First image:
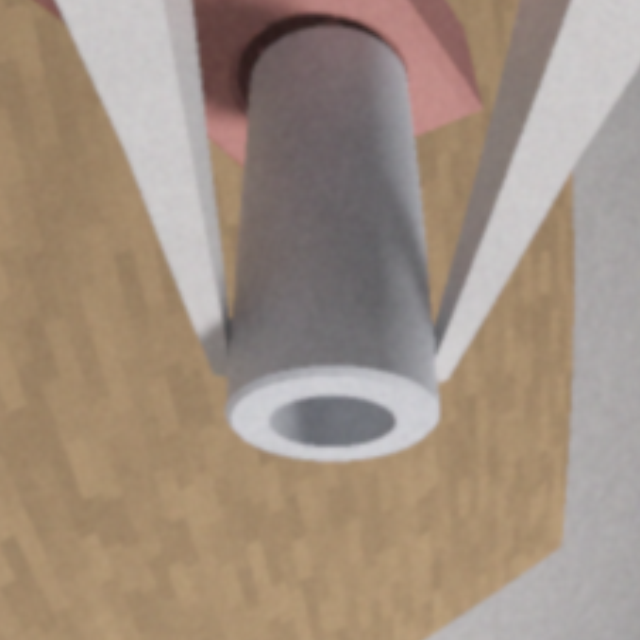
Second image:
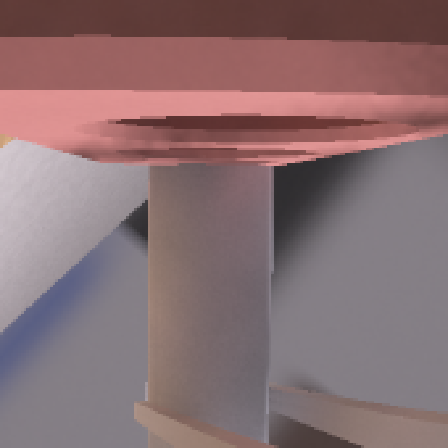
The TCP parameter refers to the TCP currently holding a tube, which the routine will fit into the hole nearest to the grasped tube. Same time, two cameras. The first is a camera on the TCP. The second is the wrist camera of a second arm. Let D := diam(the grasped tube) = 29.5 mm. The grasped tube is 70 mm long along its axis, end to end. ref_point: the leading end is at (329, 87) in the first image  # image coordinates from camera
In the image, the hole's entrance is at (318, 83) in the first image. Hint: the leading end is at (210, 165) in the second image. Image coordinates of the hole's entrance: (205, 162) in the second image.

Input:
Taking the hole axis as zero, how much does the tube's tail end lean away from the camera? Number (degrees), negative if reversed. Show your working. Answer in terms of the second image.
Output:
If it were straight, the tube would be seen about 88° from end-on
It's seen about 88° from end-on
Its tail end leans 88 - 88 = 0°
Answer: 0
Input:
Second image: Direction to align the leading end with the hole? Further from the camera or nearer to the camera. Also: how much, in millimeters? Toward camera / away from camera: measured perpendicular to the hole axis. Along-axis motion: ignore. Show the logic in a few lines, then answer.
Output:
The second image: leading end at (210, 165), hole at (205, 162)
The first image: leading end at (329, 87), hole at (318, 83)
Let g be the gap along the axis, d the offset away from the second image's camera, and s the offset to the right in the second image
s ≈ 1.3 mm
In the second image it looks 0.9 mm out along the axis: 1.0 g + 0.03 d = 0.9
In the first image it looks 2.0 mm across the axis (right is positive): 0.61 d + 0.8 s = 2.0
Solving: g = 0.9 mm, d = 1.6 mm
Answer: Nearer, 1.6 mm
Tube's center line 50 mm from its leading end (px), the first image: (331, 299)
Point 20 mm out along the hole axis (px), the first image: (318, 153)
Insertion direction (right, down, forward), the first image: [0.02, -0.94, 0.33]
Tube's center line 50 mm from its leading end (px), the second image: (208, 372)
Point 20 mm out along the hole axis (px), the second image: (204, 247)
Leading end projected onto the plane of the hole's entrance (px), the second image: (210, 162)
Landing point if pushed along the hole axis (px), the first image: (329, 85)
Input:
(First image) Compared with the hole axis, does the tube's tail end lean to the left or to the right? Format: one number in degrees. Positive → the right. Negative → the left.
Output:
0
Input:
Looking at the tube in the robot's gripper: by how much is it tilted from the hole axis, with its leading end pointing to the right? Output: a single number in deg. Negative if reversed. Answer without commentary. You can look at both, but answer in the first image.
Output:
0
